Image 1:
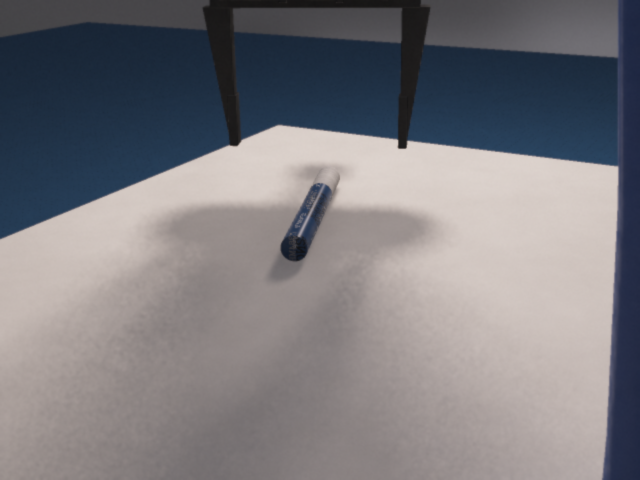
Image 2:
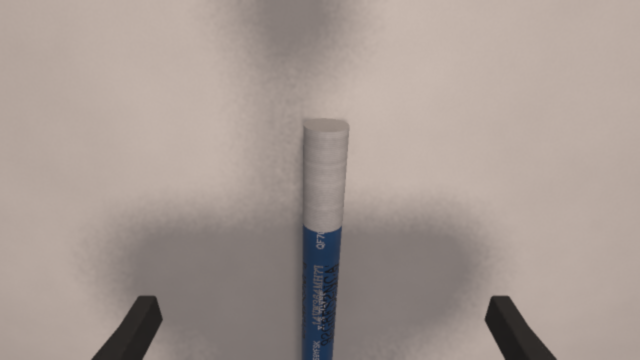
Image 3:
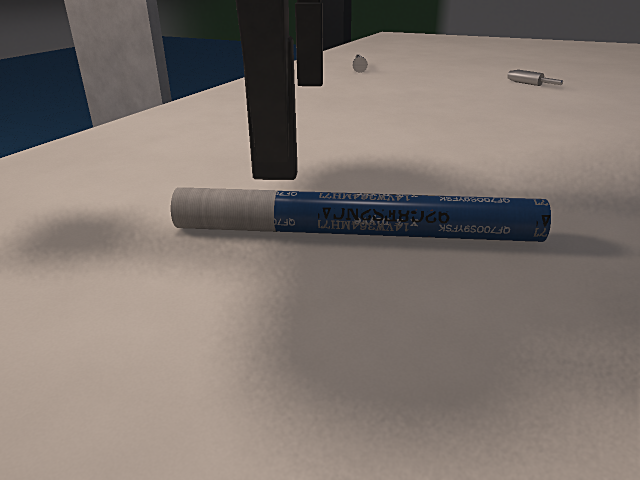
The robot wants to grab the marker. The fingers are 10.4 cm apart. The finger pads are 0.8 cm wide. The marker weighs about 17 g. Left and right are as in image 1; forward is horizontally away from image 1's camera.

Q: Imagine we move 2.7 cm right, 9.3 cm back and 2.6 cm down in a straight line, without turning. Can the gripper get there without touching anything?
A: Yes.
